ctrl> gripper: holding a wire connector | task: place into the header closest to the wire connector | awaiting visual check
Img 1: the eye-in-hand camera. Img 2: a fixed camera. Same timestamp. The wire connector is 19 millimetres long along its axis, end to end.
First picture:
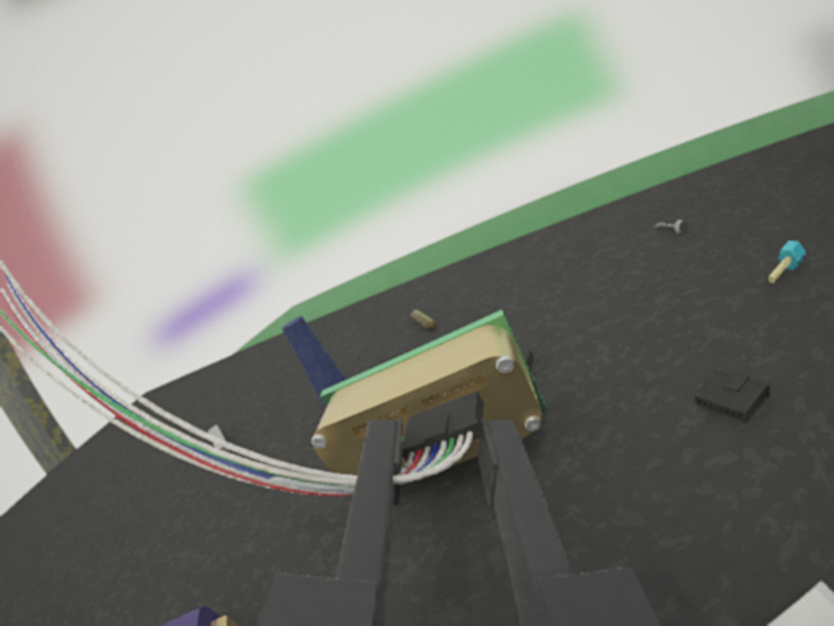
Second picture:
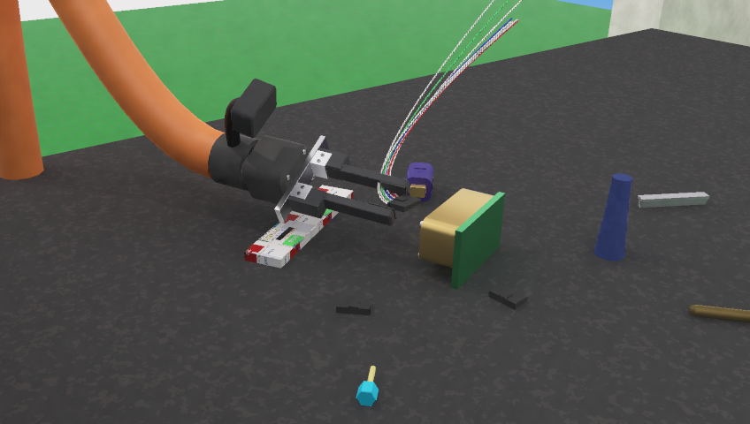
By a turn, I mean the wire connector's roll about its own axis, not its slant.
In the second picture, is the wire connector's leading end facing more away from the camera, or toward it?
Toward
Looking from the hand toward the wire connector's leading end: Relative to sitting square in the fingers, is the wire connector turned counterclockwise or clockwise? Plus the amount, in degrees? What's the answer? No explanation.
Counterclockwise, 32°
